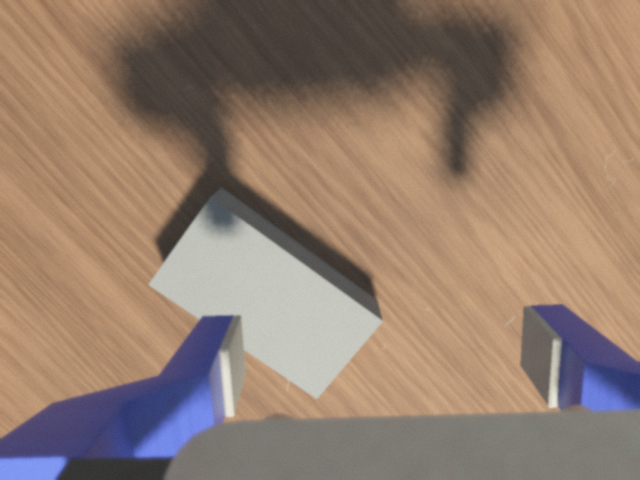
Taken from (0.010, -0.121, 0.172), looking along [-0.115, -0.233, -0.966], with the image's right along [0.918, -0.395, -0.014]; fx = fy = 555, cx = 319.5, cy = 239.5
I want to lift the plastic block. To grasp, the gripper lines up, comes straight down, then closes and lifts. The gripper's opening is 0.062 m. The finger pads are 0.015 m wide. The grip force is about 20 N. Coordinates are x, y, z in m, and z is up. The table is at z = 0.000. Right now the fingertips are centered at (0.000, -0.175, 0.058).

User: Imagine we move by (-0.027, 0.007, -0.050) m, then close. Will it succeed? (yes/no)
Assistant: no
